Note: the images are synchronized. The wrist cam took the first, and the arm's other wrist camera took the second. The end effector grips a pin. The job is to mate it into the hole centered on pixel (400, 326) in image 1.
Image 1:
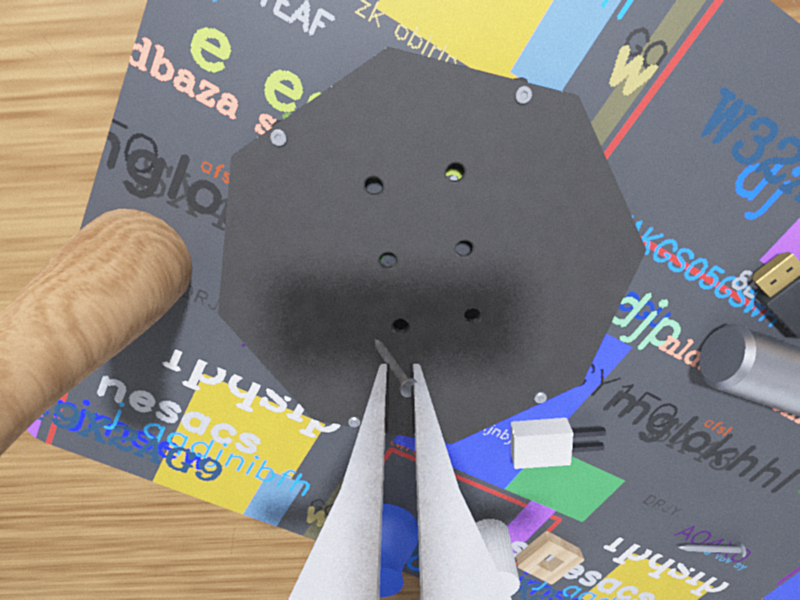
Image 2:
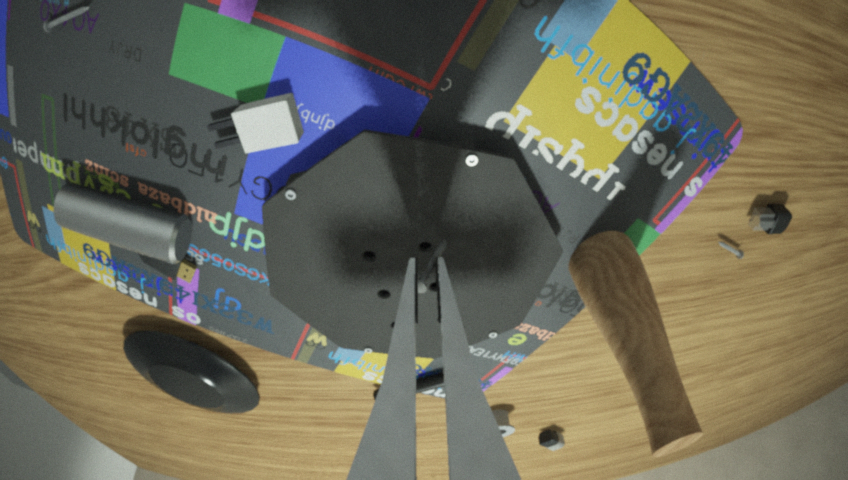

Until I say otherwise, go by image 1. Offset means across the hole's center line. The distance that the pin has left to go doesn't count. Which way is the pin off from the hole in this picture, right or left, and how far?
Left, 8.8 mm

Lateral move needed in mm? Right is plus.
8.8 mm

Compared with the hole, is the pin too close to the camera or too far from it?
Too far

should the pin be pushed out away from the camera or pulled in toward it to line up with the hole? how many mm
pulled in toward the camera, 5.6 mm

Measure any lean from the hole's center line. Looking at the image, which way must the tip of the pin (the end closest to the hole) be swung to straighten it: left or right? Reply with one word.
right

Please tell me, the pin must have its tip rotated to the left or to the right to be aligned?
To the right.

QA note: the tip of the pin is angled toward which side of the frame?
Left
